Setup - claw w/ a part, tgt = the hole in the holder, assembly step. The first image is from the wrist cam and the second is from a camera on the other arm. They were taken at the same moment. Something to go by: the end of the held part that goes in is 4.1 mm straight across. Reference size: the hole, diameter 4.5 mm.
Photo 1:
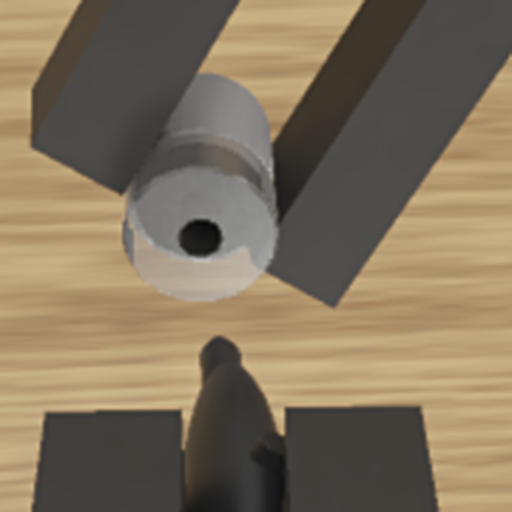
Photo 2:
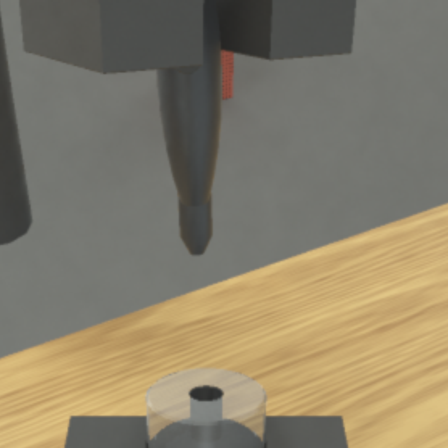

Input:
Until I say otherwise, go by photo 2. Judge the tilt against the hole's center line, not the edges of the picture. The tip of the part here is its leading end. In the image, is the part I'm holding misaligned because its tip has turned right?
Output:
Yes

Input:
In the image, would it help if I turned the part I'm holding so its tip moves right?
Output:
No

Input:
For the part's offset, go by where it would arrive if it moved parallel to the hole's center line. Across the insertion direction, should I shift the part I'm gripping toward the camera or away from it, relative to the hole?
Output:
I should shift it away from the camera.

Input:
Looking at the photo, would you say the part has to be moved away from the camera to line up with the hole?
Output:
Yes

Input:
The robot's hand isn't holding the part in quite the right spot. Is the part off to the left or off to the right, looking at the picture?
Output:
It's off to the left.
